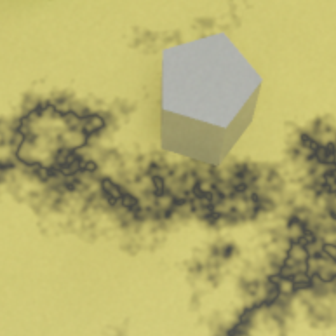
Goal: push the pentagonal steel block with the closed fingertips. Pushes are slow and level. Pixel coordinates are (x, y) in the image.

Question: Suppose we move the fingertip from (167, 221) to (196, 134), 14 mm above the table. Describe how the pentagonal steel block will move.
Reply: It slides along with almost no turn.
